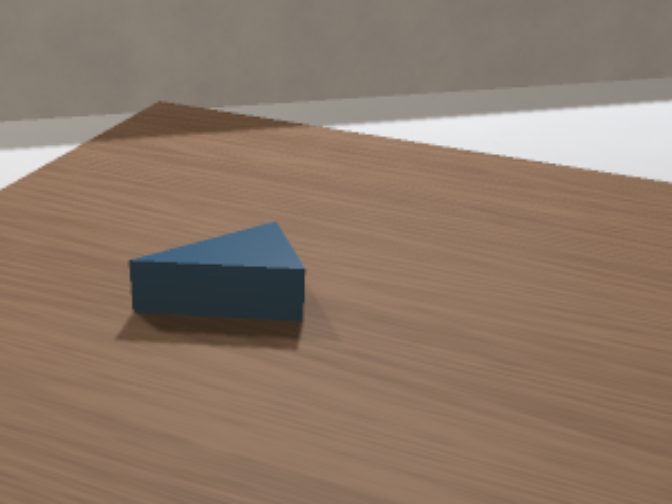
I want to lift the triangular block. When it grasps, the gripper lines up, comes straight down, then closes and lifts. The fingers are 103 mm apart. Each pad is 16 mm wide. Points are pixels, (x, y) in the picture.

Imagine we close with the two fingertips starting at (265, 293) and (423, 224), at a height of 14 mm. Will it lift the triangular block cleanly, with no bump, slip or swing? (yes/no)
no
